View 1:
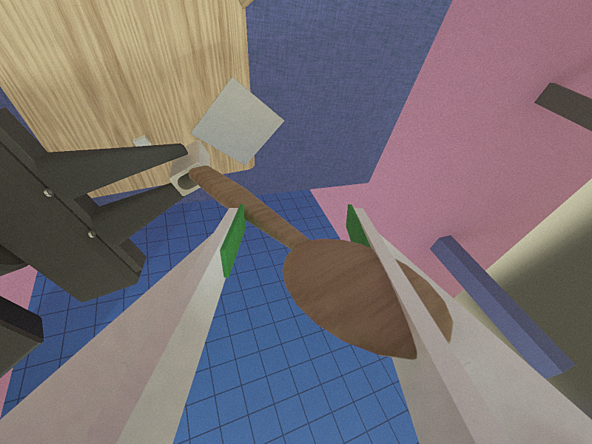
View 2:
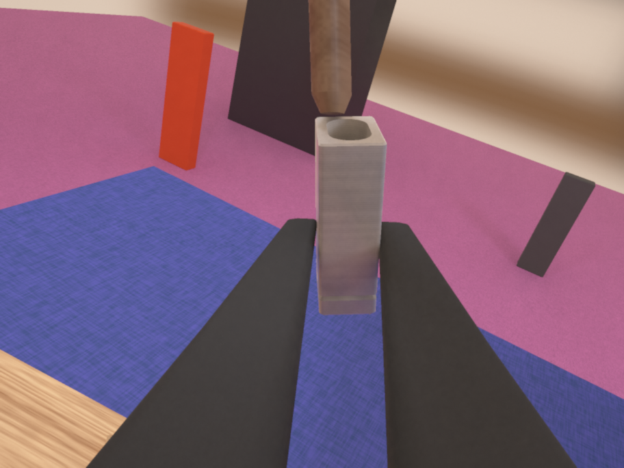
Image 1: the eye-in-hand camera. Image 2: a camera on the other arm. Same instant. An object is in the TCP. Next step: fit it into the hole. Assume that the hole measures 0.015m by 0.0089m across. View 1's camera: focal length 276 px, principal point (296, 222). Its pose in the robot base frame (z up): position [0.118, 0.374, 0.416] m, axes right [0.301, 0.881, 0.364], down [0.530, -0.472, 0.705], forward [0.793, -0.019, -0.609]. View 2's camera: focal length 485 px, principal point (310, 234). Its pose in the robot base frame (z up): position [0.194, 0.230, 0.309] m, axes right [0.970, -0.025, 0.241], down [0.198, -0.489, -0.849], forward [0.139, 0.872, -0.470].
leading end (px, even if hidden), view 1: (198, 171)
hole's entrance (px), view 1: (190, 180)
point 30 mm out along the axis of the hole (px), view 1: (189, 206)
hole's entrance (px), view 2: (348, 128)
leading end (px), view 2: (332, 113)
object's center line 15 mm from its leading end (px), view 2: (330, 42)
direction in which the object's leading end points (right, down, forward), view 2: [0.03, 0.99, 0.16]
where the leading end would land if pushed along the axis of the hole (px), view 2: (332, 119)
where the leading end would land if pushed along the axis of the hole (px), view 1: (198, 170)
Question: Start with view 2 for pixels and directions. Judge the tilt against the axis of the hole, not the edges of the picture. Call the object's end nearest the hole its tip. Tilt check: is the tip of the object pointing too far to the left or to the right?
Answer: right
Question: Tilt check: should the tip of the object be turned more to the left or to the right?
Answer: left
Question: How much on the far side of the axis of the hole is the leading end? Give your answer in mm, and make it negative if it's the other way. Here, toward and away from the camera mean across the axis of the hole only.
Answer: +6.8
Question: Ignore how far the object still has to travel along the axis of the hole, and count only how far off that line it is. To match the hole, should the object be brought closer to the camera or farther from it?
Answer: Closer
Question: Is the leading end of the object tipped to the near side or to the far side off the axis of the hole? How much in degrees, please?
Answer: near side, 20°
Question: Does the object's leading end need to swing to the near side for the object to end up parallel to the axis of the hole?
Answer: no
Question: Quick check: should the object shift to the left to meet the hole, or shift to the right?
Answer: It should shift to the right.
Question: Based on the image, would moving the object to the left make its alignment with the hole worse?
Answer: Yes
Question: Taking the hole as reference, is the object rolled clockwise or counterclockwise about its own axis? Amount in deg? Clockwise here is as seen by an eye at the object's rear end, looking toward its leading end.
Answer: clockwise, 23°
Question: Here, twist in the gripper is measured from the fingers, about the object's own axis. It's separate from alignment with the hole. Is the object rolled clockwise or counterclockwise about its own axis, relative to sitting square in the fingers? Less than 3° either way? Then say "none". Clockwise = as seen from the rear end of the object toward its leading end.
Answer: counterclockwise
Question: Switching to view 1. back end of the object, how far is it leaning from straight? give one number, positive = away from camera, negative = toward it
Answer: -13°
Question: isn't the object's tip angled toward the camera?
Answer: no
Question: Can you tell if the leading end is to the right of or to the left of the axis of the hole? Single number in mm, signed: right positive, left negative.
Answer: +3.9
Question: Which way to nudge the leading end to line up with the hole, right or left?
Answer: left
